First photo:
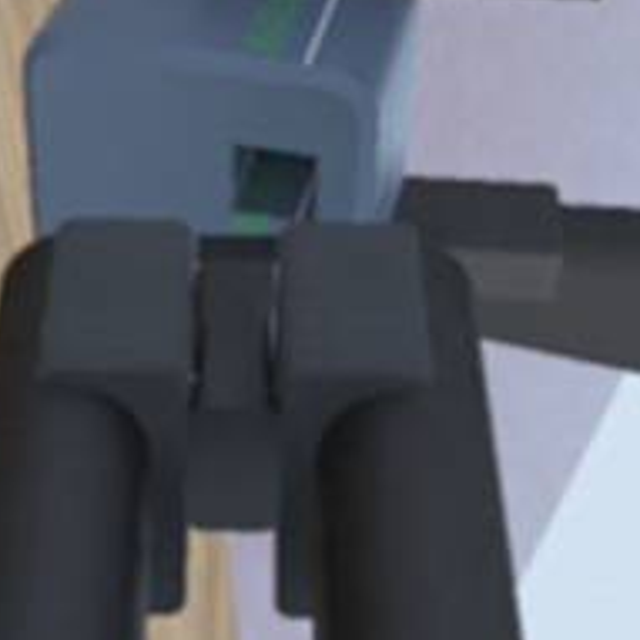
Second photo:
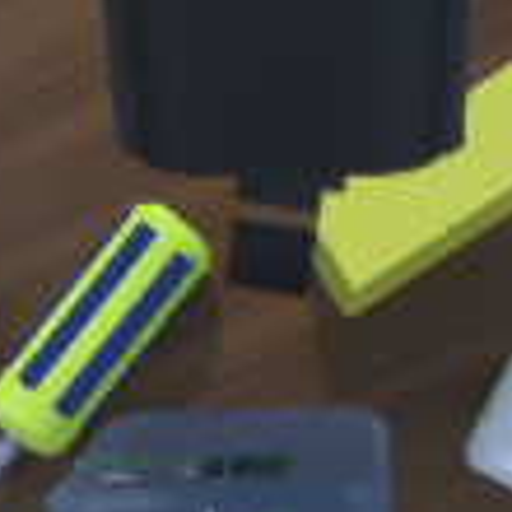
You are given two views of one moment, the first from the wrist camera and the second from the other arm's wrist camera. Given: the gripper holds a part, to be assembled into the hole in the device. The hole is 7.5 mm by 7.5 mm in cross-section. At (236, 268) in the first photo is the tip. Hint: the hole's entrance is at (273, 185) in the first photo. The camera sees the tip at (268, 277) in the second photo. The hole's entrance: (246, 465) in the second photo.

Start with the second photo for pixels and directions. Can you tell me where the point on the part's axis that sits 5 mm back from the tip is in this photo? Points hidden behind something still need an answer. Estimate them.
(276, 216)
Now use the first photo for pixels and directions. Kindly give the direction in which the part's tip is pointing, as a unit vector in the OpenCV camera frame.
[0.05, -0.47, 0.88]
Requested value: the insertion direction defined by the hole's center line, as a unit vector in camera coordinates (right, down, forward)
[0.27, -0.61, 0.74]
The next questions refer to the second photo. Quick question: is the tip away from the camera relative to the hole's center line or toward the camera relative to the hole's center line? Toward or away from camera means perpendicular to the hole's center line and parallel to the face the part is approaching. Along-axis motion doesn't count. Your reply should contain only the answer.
toward
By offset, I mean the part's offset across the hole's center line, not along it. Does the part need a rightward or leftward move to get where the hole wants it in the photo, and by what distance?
Leftward, 3 mm
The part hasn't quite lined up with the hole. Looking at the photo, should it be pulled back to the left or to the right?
It should be pulled back to the left.
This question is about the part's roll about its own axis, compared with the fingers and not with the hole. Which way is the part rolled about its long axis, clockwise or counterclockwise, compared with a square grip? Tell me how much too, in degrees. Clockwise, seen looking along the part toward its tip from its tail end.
0 degrees
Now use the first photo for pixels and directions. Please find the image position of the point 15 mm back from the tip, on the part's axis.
(234, 361)
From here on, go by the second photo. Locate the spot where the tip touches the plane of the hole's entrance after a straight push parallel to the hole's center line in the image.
(278, 465)
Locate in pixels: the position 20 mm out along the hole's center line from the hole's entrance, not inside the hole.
(230, 220)
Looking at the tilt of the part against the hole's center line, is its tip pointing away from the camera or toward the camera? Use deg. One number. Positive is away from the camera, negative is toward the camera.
14
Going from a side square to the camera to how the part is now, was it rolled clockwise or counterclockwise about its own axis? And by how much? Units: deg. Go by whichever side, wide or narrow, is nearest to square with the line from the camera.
0 degrees
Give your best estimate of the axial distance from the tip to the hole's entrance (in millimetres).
16
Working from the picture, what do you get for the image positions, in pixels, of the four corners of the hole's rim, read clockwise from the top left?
(207, 455), (292, 453), (287, 475), (197, 478)
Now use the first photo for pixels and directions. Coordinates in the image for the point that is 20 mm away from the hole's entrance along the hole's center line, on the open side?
(217, 328)
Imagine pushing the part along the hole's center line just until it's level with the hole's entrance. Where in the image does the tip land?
(279, 160)
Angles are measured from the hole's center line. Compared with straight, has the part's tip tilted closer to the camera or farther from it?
Farther from the camera.
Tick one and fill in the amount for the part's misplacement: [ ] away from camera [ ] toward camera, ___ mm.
Toward camera, 3 mm
